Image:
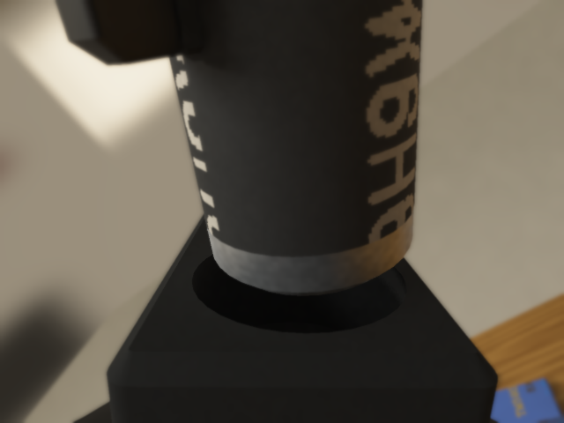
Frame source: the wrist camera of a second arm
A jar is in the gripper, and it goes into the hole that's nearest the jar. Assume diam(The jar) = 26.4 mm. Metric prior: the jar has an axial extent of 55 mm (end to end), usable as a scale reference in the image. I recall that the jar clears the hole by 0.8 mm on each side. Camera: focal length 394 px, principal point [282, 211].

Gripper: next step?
Swing the jar's rear end 7 degrees to the right and 11 degrees further from the camera, pivoting on its leading end. Move the jar 1.6 mm to the left and 2.2 mm nearer to the camera. Then push it straight in.
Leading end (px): [311, 243]
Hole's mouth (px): [298, 273]
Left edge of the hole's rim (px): [196, 268]
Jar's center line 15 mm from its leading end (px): [301, 136]
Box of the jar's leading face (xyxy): [230, 207, 395, 295]
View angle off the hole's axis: 65 degrees
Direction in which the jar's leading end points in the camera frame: [0.11, 0.89, 0.44]
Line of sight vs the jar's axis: 59 degrees
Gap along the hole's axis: 3.6 mm
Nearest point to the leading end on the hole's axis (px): [299, 248]
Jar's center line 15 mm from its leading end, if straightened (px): [315, 131]
